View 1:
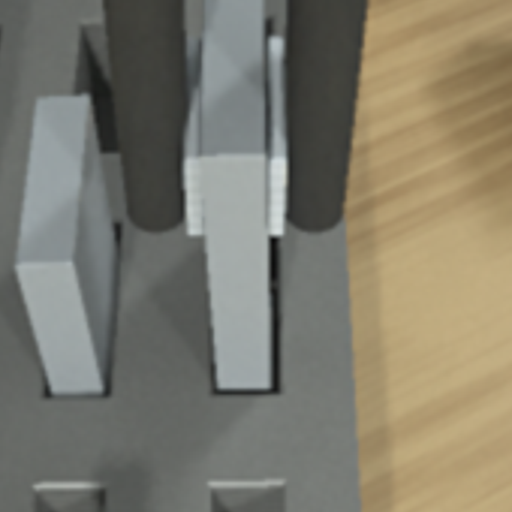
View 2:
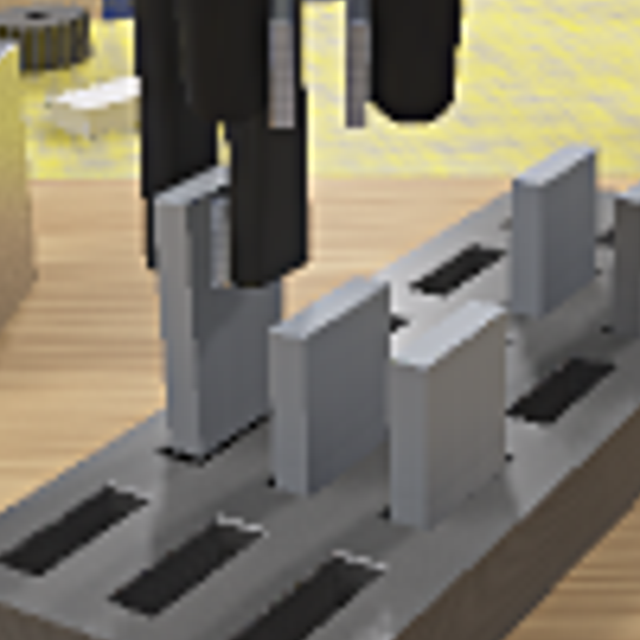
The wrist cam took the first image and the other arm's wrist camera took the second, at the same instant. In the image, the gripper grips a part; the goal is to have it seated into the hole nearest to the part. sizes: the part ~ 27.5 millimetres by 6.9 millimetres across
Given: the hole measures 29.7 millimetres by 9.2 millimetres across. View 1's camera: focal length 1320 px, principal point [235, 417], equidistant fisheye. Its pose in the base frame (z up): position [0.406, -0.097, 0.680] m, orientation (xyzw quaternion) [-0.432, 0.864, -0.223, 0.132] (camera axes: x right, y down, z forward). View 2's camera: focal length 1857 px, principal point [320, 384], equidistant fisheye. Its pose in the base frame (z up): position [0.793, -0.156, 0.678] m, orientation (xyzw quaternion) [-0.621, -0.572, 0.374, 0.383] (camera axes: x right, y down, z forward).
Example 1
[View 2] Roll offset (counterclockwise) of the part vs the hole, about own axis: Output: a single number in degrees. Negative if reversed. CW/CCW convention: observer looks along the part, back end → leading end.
0
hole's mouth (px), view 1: [245, 301]
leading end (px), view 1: [244, 304]
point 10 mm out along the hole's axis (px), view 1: [243, 258]
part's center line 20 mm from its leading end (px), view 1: [239, 214]
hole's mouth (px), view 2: [227, 425]
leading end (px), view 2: [230, 423]
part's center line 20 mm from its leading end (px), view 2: [224, 321]
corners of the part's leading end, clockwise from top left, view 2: [169, 449], [257, 391], [288, 399], [201, 458]
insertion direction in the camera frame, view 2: [0.03, 0.90, 0.43]
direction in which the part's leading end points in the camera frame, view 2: [0.03, 0.91, 0.42]
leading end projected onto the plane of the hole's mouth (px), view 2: [230, 424]
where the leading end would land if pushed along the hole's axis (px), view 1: [244, 304]
